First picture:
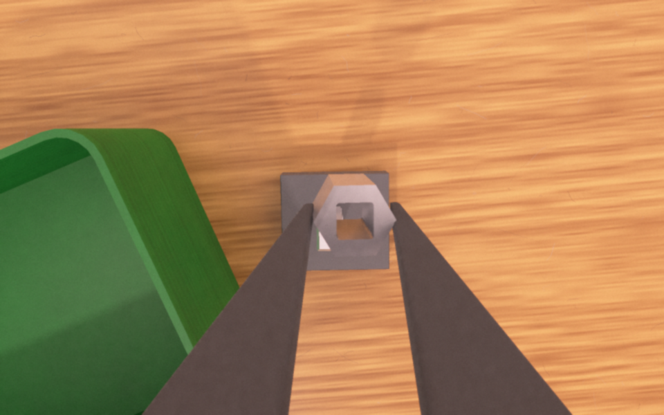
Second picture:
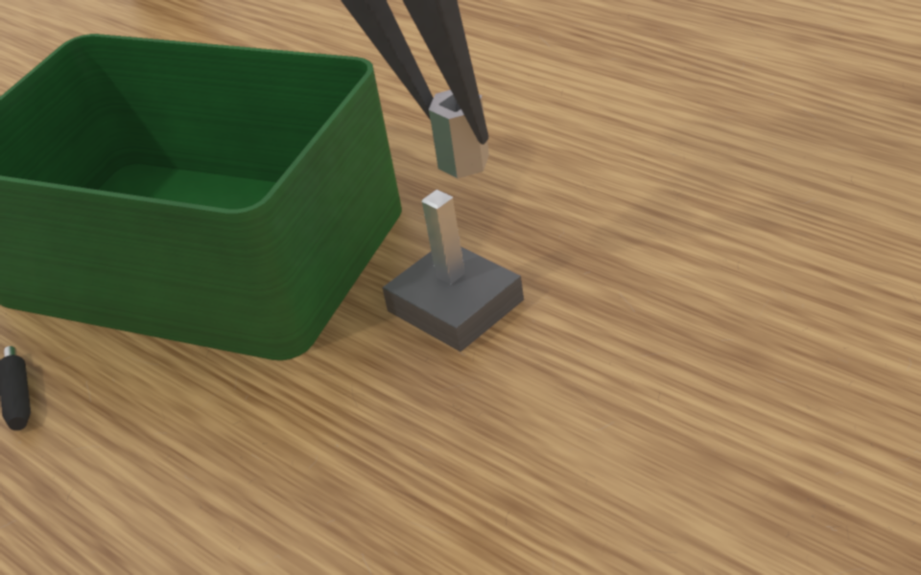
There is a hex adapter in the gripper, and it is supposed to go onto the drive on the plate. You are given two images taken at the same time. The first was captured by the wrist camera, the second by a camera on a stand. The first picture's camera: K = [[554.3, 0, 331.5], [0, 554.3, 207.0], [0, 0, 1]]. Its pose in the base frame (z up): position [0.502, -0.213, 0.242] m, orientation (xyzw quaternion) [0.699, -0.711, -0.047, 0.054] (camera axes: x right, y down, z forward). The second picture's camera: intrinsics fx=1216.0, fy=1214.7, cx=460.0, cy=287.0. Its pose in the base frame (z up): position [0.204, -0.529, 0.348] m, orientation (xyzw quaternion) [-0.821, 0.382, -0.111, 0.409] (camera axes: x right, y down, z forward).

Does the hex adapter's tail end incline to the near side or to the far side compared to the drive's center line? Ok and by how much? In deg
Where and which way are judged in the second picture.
near side, 3°
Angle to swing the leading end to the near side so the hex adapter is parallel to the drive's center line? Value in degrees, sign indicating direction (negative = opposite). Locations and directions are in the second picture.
3
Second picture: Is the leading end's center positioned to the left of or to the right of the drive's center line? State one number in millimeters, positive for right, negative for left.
13.2
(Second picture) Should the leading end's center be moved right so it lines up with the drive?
no
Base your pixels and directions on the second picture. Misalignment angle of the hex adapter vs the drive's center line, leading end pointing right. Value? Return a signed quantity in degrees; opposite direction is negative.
-1
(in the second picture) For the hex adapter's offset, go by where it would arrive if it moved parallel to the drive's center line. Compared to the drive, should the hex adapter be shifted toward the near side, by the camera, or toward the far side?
Toward the near side, 4.7 mm.
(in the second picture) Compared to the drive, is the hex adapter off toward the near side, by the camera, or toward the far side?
Toward the far side, 4.7 mm.
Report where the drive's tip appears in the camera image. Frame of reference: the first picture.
(330, 237)
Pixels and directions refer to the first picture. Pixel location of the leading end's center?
(346, 203)
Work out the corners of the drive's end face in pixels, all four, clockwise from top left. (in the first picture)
(318, 226), (342, 226), (342, 249), (319, 249)
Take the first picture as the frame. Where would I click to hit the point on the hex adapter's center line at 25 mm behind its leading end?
(353, 218)
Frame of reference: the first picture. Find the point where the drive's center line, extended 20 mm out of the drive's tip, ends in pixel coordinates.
(331, 250)
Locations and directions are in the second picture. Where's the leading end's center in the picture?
(463, 162)
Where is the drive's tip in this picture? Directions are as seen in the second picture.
(436, 197)
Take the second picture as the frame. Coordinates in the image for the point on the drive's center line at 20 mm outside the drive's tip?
(429, 157)
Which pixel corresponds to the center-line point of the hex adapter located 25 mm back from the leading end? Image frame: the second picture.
(456, 111)
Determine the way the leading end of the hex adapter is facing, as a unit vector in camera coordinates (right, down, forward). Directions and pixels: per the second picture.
[0.11, 0.73, 0.67]
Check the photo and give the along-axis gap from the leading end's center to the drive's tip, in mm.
11.5 mm
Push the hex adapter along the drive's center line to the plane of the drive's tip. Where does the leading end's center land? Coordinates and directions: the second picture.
(467, 185)
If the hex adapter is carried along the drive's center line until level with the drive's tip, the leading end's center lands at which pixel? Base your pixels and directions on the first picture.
(345, 199)
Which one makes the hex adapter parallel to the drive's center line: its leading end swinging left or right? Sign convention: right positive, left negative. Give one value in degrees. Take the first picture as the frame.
2
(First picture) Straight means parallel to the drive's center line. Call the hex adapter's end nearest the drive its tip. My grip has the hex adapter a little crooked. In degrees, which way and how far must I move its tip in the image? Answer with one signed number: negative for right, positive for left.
-2°
